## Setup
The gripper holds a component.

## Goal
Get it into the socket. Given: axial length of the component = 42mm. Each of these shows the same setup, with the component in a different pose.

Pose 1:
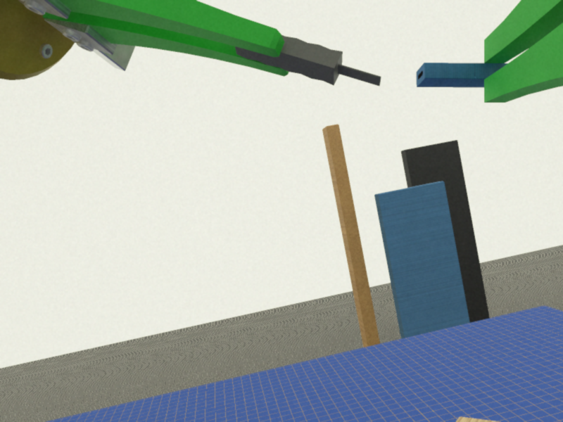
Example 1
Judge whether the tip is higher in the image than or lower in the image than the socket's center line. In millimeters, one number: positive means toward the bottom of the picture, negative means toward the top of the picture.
2
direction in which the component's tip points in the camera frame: [0.91, 0.35, -0.24]
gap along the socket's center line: 10 mm

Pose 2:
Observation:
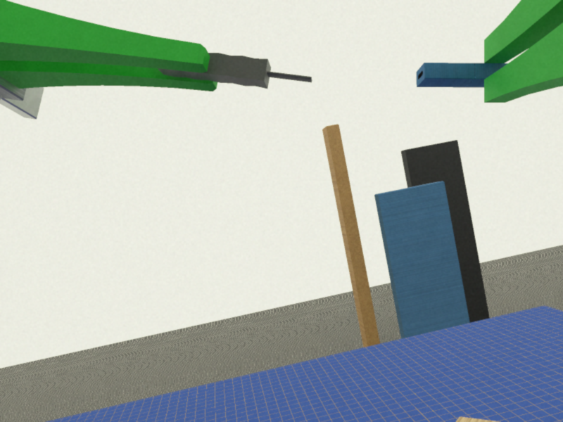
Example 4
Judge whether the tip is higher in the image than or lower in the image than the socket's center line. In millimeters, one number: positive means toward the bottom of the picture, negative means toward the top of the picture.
1
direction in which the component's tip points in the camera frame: [0.98, 0.15, -0.12]
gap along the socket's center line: 28 mm
